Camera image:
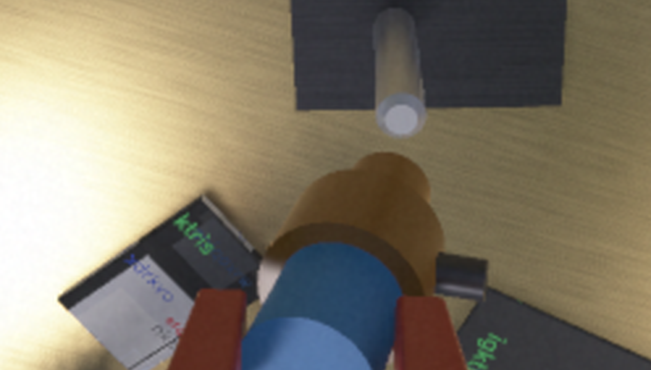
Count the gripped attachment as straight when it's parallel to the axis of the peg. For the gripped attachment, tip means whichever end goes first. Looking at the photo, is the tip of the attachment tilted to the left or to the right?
To the right.

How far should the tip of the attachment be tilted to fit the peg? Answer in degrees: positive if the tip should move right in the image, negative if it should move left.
-14°

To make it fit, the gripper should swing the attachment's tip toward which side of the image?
Left

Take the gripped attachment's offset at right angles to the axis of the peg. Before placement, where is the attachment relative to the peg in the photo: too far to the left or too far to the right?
It's too far to the left.
